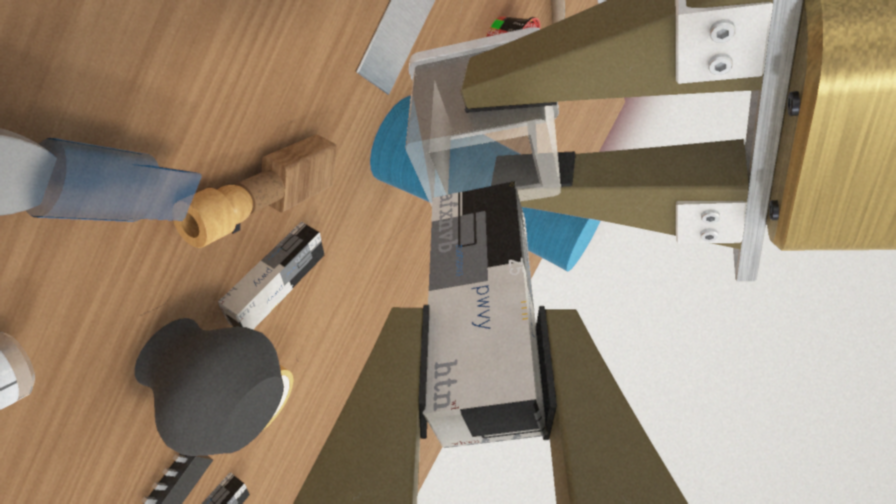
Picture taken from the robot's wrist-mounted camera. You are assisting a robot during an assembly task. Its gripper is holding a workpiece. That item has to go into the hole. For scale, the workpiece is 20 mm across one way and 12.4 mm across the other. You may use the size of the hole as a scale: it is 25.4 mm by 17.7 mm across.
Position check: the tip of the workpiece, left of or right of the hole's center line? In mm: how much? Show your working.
Leading end at [479, 206], hole at [485, 170]
Gap along the axis ≈ 14.5 mm
Pushed straight in, it lands at [479, 163]
Its miss has a component of 5.9 px left
Scale that way ≈ 3.88 px/mm
Offset = 5.9 / 3.88 = 1.5 mm
=> 1.5 mm left
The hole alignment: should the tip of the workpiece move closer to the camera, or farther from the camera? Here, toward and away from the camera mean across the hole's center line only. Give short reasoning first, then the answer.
Leading end at [479, 206], hole at [485, 170]
Gap along the axis ≈ 14.5 mm
Pushed straight in, it lands at [479, 163]
Its miss has a component of 6.8 px closer to the camera
Scale that way ≈ 2.72 px/mm
Offset = 6.8 / 2.72 = 2.5 mm
=> farther
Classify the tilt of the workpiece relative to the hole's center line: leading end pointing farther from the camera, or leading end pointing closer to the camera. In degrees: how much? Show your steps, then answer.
If it were straight, the workpiece would be seen about 49° from end-on
It's seen about 42° from end-on
Its tail end leans 49 - 42 = 7° closer to the camera, so its leading end points farther from the camera
=> 7° farther
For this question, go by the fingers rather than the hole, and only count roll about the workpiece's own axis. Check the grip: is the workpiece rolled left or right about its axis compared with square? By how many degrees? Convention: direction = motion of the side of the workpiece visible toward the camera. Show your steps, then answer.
Across its leading end, its midline runs from [442, 214] to [517, 199]
Square in the fingers, that would run from [440, 206] to [517, 206]
So it's rolled about 15° left
=> 15° left
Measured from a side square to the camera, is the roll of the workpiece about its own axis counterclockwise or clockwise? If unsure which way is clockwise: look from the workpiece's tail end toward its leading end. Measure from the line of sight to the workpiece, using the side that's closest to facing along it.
counterclockwise
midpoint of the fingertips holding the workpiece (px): [482, 323]
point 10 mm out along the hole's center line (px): [485, 199]
